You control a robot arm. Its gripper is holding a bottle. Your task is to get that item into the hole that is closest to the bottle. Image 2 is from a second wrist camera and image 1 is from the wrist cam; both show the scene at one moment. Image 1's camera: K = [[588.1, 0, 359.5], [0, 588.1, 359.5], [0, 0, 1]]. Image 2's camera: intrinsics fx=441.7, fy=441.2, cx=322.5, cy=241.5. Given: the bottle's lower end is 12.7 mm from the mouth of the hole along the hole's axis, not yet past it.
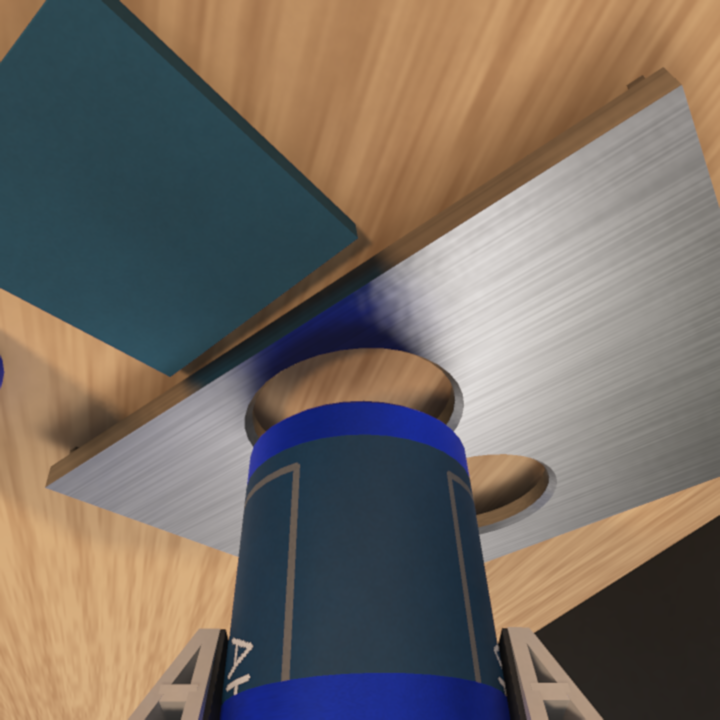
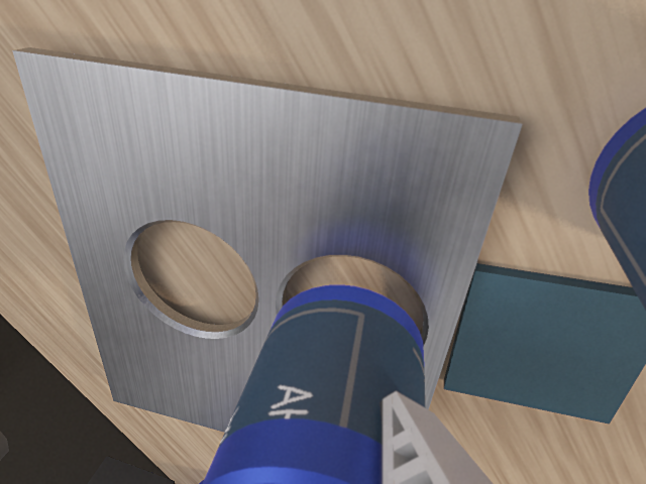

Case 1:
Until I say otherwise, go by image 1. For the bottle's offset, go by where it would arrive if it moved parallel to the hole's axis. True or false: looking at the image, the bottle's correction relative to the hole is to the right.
True

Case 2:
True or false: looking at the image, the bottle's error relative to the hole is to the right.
False

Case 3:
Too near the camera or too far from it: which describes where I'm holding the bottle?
Too near the camera.

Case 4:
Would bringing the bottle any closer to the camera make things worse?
Yes

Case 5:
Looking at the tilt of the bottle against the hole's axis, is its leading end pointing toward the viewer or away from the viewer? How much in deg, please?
1° away

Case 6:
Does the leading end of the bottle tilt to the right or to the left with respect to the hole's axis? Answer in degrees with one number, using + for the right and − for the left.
+5

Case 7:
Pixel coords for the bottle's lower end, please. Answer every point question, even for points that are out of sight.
[358, 460]

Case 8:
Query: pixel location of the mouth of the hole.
[355, 422]

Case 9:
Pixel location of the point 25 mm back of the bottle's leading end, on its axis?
[360, 555]

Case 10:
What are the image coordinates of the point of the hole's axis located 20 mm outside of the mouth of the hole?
[364, 488]

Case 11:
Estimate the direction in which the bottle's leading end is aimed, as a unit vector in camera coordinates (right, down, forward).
[-0.02, -0.75, 0.66]

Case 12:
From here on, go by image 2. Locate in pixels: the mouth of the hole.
[349, 320]

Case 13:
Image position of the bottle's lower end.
[346, 344]

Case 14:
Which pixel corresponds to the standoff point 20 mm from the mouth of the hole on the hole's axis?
[338, 358]

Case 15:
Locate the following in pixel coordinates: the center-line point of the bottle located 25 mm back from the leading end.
[335, 399]

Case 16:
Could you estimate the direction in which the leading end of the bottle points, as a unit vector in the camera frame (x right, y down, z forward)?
[0.18, -0.47, 0.86]

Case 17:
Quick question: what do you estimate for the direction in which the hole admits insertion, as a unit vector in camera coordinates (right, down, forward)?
[0.24, -0.52, 0.82]

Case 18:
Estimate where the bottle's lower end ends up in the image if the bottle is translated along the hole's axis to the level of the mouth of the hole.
[352, 321]

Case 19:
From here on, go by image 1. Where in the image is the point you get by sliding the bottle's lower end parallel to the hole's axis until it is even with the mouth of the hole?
[353, 419]

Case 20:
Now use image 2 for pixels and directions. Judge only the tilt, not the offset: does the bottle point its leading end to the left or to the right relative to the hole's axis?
left

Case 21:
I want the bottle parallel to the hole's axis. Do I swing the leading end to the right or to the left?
right
